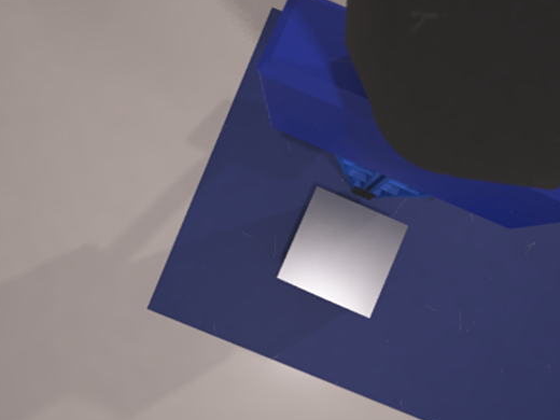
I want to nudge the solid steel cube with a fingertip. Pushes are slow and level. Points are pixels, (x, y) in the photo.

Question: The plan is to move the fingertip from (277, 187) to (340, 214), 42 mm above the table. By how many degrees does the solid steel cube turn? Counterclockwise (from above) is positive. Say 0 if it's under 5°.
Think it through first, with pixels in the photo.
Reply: In the photo, it goes mostly right.
The center of mass is at (338, 252).
The push's line passes above the center of mass.
Pushing right, above the center of mass, turns it clockwise.
Answer: -27
